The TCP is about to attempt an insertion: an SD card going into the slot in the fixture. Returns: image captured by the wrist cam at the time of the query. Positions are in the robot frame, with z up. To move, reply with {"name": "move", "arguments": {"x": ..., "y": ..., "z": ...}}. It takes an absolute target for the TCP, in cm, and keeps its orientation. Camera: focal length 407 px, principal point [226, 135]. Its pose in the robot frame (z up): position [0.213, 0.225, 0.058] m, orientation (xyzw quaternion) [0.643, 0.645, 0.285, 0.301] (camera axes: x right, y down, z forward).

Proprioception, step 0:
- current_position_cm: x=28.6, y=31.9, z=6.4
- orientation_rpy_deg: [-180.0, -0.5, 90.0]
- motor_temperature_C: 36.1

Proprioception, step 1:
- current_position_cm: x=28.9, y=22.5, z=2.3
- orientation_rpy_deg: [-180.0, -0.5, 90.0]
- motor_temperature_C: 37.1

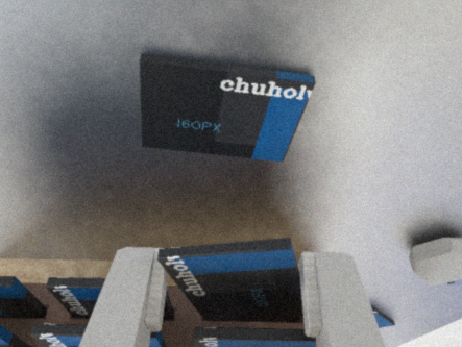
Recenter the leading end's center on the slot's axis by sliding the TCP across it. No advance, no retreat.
{"name": "move", "arguments": {"x": 28.9, "y": 22.4, "z": 2.2}}
